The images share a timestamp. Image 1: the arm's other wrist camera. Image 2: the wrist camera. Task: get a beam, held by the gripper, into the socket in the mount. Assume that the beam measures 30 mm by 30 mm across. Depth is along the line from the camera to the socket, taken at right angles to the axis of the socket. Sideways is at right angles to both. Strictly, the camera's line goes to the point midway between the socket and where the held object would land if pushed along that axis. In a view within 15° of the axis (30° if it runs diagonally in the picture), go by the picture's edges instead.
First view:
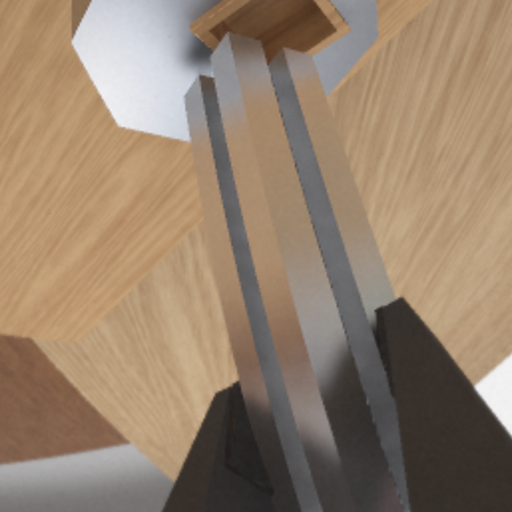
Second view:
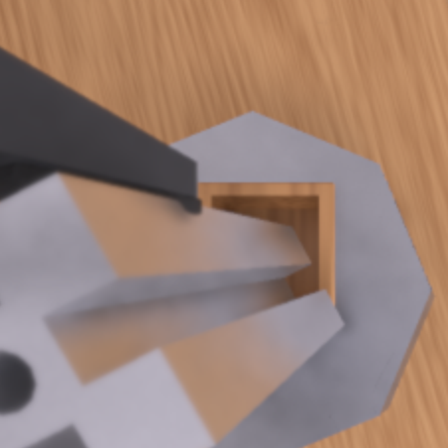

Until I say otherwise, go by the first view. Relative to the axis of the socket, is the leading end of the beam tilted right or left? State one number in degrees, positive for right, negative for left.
6
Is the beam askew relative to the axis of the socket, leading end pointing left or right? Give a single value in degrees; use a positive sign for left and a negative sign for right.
-6
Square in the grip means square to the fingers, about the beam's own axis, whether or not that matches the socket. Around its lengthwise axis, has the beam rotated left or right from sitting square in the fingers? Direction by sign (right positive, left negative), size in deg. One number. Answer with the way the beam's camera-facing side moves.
-27
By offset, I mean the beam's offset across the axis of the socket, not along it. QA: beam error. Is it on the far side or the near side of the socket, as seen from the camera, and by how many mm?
Far side, 7.1 mm
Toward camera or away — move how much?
7.1 mm toward the camera.
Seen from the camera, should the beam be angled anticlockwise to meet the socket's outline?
No
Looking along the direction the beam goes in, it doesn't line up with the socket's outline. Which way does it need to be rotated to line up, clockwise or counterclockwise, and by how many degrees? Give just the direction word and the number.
clockwise 27
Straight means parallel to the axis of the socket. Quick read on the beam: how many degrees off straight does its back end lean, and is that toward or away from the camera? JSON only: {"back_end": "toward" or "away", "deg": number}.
{"back_end": "away", "deg": 5}
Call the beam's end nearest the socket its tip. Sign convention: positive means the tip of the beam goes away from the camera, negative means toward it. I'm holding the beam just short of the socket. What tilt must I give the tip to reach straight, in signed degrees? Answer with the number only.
5
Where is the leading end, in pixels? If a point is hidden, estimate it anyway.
(246, 75)
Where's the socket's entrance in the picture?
(275, 30)
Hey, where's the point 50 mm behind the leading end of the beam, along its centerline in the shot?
(282, 218)
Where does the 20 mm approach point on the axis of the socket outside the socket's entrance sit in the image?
(295, 71)
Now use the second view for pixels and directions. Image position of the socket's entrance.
(265, 249)
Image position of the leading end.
(269, 301)
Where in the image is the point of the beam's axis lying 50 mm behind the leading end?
(221, 316)
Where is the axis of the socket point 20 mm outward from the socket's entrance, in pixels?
(244, 238)
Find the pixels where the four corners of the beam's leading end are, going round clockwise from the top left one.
(192, 277), (292, 226), (344, 324), (247, 374)
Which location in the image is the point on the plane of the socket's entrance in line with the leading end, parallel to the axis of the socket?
(275, 302)
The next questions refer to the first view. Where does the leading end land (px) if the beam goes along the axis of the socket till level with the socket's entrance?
(242, 62)
